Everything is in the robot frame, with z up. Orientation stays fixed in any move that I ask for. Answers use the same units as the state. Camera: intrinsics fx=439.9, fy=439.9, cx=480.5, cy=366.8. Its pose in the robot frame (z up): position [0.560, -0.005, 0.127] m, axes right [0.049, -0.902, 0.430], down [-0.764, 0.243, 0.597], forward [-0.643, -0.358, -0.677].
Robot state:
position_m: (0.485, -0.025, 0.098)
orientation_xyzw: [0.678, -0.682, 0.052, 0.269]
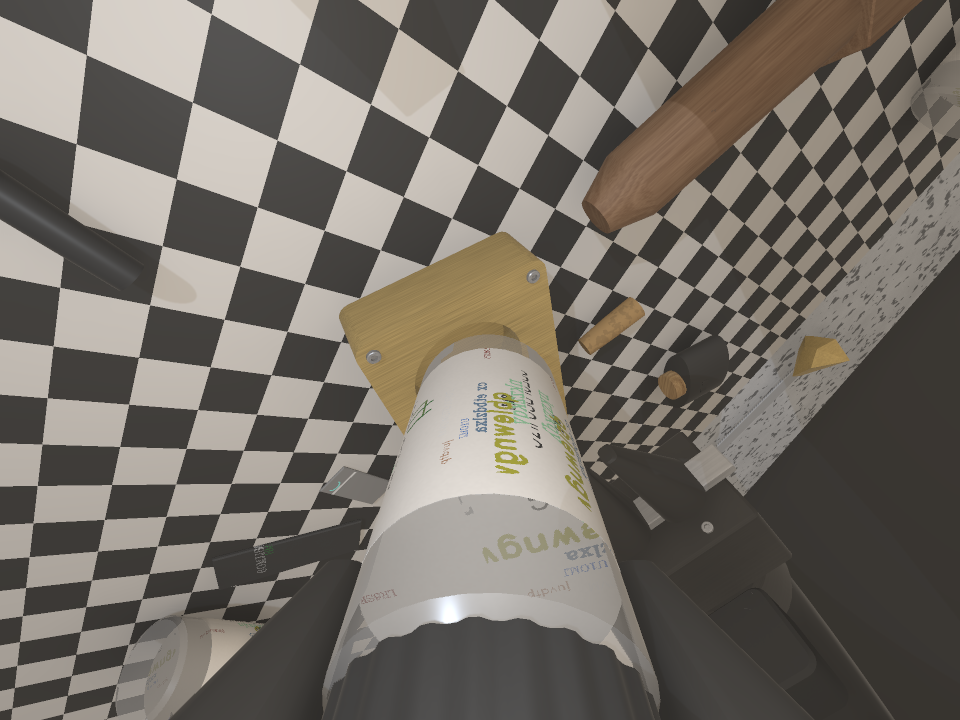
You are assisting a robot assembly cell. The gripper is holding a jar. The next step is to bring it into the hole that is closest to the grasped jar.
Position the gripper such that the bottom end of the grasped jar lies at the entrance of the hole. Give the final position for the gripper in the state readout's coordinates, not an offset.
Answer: (0.474, -0.030, 0.074)
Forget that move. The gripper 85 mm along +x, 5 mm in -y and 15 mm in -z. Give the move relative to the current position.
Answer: (0.085, -0.005, -0.015)
